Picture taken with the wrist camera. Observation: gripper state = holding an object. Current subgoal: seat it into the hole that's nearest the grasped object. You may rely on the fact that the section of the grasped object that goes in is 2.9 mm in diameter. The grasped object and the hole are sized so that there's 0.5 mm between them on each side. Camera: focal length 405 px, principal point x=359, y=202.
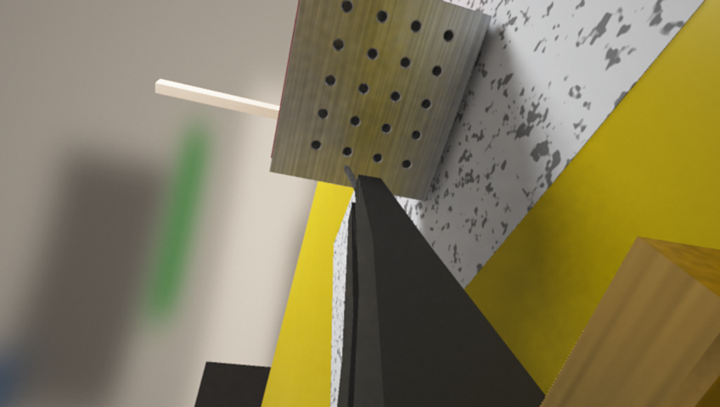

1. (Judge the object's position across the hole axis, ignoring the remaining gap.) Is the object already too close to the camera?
No
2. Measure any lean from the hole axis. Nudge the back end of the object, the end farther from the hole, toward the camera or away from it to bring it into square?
Toward the camera
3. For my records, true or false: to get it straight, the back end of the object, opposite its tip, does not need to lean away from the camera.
True
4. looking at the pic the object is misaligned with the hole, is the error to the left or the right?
to the left
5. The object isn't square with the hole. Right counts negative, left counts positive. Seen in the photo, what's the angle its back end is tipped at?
-6°
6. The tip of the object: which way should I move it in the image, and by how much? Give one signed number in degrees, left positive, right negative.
-6°
